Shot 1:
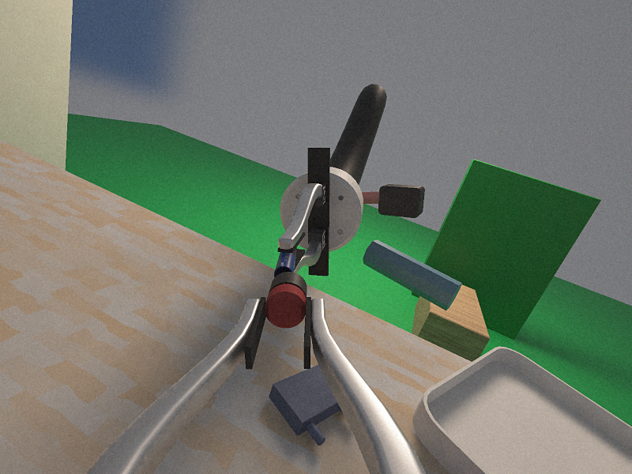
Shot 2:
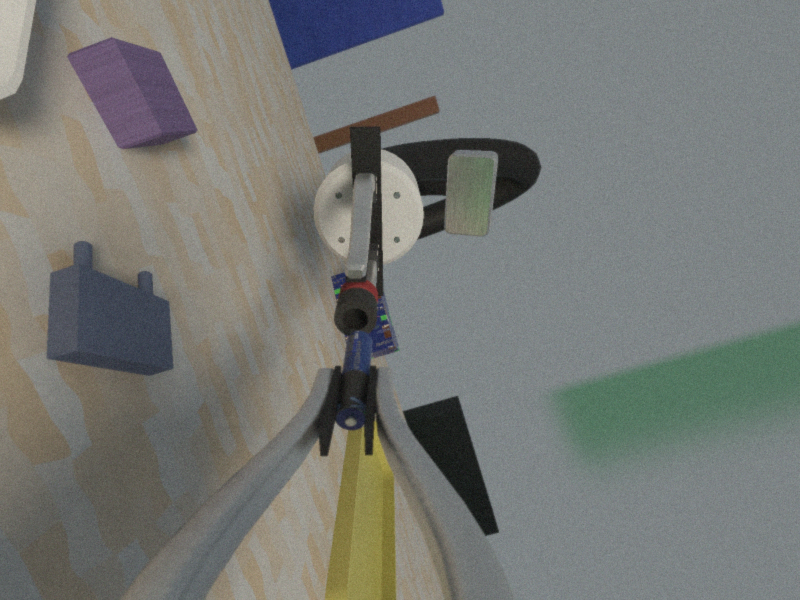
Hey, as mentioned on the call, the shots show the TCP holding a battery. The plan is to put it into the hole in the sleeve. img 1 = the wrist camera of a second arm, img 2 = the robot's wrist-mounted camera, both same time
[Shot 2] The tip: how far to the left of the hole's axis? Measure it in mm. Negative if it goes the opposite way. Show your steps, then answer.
Tip at (359, 341), hole at (355, 319)
Gap along the axis ≈ 11.1 mm
Pushed straight in, it lands at (361, 326)
Its miss has a component of 6.8 px right
Scale that way ≈ 2.3 px/mm
Offset = 6.8 / 2.3 = 3.0 mm
Answer: -3.0
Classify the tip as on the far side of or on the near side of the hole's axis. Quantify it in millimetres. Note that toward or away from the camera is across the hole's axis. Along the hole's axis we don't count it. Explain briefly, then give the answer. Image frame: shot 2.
Shot 2: tip at (359, 341), hole at (355, 319)
Shot 1: tip at (283, 275), hole at (288, 288)
Let g be the gap along the axis, d the offset away from shot 2's camera, and s the offset to the right in shot 2
s ≈ 3.0 mm
In shot 2 it looks 8.6 mm out along the axis: 0.53 g + 0.85 d - 0.01 s = 8.6
In shot 1 it looks 6.5 mm out along the axis: 0.45 g - 0.28 d + 0.85 s = 6.5
Solving: g = 10.9 mm, d = 3.4 mm
Answer: 3.4 mm to the far side
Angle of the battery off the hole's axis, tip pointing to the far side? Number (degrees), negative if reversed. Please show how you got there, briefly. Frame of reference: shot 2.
If it were straight, the battery would be seen about 35° from end-on
It's seen about 35° from end-on
Its back end leans 35 - 35 = 0°
Answer: 0
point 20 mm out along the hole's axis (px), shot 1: (291, 272)
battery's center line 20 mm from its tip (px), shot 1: (286, 261)
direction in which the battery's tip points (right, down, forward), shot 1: [0.01, 0.29, -0.96]
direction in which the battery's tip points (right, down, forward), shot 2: [-0.02, -0.48, 0.88]
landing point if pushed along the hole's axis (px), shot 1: (281, 284)
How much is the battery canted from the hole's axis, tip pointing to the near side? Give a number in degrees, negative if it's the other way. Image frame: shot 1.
0
